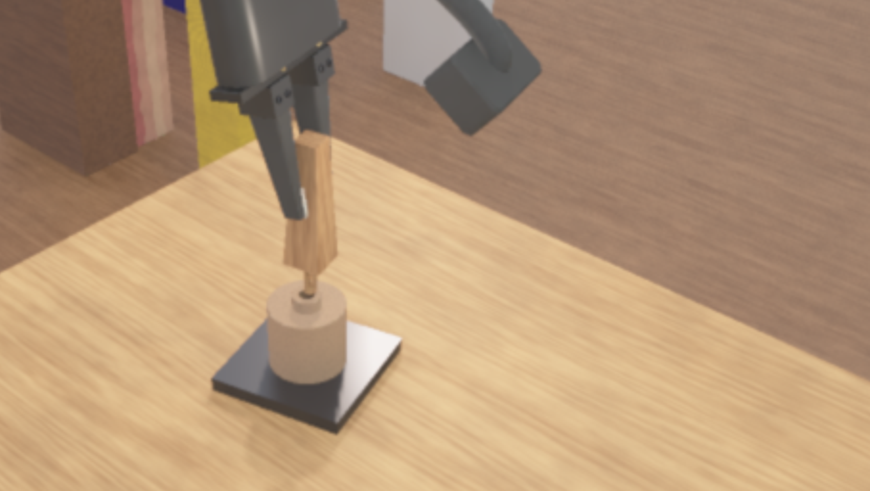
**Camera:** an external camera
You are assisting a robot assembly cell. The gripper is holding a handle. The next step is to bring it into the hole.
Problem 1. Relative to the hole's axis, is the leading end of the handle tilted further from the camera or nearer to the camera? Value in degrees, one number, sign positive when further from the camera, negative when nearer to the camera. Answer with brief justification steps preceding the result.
If it were straight, the handle would be seen about 53° from end-on
It's seen about 53° from end-on
Its rear end leans 53 - 53 = 0°
=> 0
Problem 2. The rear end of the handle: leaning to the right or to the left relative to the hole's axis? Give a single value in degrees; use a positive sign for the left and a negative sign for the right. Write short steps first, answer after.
Leading end at (310, 290)
50 mm back along its center line: (310, 215)
If it were straight, that would be at (308, 215)
The difference has a component of 2.5 px to the right
At about 1.87 px/mm, that's 2.5 / 1.87 = 1.3 mm
Its rear end leans asin(1.3 / 50) = 1° that way, so its leading end points to the left
=> -1
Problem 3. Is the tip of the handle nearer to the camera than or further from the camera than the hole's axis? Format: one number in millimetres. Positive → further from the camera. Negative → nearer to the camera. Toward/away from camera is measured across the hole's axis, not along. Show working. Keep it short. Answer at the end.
Leading end at (310, 290), hole at (306, 294)
Gap along the axis ≈ 0.2 mm
Pushed straight in, it lands at (310, 290)
Its miss has a component of 3.4 px further from the camera
Scale that way ≈ 1.09 px/mm
Offset = 3.4 / 1.09 = 3.1 mm
=> +3.1
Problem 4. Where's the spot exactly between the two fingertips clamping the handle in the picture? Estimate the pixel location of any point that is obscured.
(309, 206)
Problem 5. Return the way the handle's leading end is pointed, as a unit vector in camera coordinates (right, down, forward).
[-0.03, 0.85, 0.53]
